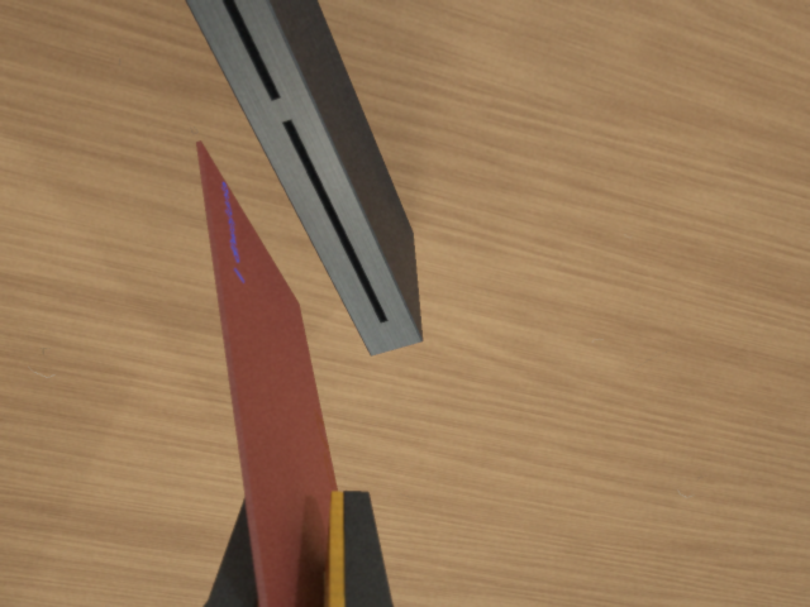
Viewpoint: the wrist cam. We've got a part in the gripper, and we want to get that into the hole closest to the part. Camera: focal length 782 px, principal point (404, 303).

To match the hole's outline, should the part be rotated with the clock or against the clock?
against

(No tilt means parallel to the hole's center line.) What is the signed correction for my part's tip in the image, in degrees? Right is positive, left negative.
14°

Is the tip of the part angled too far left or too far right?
Too far left

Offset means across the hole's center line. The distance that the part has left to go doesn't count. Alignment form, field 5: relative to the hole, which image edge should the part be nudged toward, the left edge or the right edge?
Right edge

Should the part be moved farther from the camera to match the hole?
Yes

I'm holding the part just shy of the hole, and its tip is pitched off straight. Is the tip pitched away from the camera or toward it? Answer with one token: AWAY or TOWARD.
TOWARD

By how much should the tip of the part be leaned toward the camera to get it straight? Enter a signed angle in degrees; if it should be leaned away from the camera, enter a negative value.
-15°

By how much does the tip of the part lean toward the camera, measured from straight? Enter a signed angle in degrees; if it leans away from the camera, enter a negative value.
15°

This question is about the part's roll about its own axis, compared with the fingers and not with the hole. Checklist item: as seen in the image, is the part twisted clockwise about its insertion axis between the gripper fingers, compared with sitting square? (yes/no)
No

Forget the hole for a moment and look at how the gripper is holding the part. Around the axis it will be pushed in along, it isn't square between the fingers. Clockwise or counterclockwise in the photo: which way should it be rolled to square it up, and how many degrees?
clockwise, 19 degrees

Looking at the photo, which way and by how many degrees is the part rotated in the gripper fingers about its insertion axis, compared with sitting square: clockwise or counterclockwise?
counterclockwise, 19°
